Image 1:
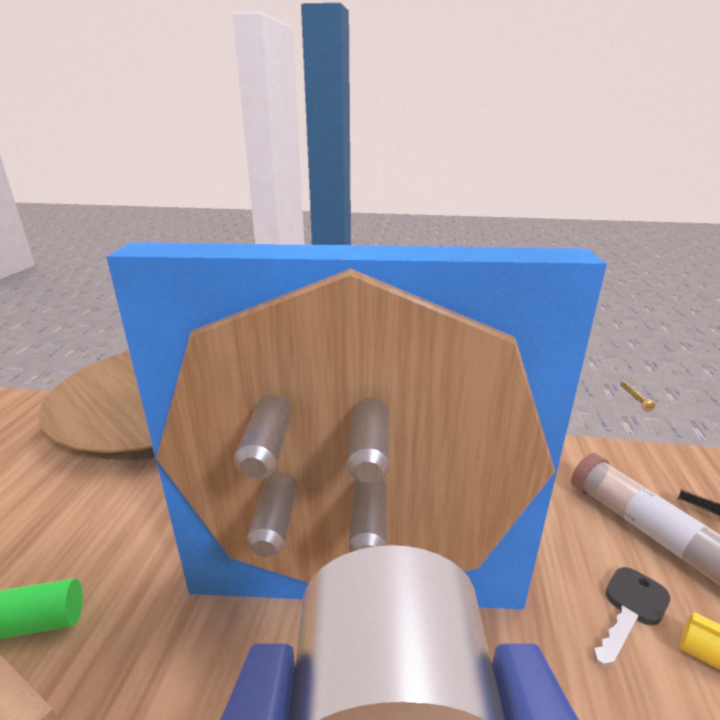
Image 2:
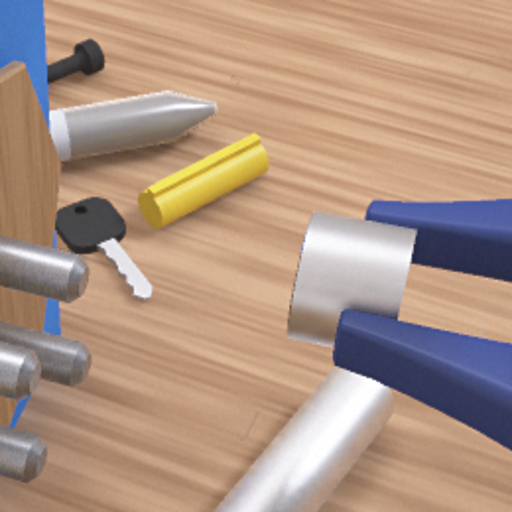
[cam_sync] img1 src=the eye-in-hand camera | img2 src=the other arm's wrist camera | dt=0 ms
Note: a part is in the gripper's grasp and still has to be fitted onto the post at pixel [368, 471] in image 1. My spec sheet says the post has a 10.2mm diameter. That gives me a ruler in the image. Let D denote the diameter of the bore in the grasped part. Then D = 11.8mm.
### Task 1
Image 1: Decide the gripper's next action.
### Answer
Swing the part's back end 3 deg left, pivoting on its leading end. Move the part 4.5 mm left and 12.2 mm to the far side. Then slide it straight on.
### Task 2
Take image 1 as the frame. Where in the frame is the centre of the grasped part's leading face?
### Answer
(389, 605)
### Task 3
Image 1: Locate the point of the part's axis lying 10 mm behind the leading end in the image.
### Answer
(393, 676)
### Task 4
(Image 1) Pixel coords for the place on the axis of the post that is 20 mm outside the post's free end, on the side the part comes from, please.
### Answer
(364, 538)
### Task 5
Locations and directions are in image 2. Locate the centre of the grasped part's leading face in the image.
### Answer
(300, 274)
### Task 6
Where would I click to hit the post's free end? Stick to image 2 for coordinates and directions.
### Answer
(84, 281)
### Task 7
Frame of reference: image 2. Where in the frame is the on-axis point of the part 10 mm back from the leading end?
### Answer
(352, 284)
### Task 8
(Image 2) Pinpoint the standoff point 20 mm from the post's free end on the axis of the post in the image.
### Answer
(177, 304)
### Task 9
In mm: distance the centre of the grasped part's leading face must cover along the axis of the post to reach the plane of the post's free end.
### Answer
43.0 mm
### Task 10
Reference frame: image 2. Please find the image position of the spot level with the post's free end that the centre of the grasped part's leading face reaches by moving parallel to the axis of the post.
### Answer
(90, 224)
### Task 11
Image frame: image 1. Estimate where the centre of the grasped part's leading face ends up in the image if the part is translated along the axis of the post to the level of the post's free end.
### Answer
(388, 429)
